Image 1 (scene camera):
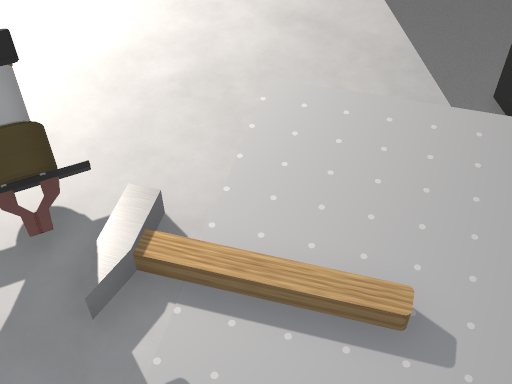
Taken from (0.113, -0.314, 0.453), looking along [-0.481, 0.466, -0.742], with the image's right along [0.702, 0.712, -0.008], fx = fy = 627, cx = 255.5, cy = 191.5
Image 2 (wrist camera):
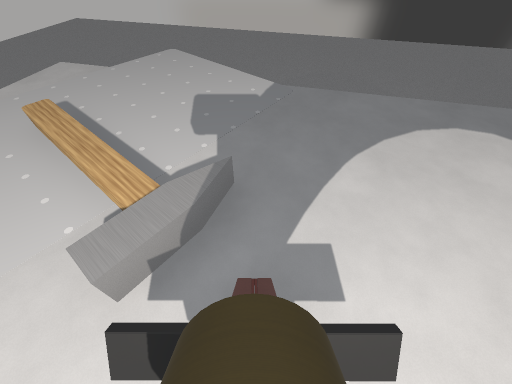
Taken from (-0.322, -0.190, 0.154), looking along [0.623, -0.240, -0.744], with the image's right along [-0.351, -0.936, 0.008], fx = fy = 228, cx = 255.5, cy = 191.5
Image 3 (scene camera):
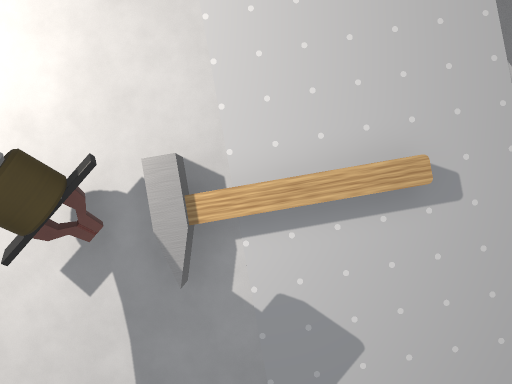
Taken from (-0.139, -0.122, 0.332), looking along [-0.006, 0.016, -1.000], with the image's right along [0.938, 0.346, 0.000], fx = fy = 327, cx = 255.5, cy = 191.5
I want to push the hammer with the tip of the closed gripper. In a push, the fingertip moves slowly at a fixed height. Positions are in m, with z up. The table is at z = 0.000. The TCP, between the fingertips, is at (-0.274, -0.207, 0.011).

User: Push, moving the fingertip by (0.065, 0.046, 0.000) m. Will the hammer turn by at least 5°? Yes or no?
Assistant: No

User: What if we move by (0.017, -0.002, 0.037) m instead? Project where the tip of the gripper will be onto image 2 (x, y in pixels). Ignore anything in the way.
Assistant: (247, 230)

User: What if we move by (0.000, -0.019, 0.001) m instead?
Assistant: (282, 275)
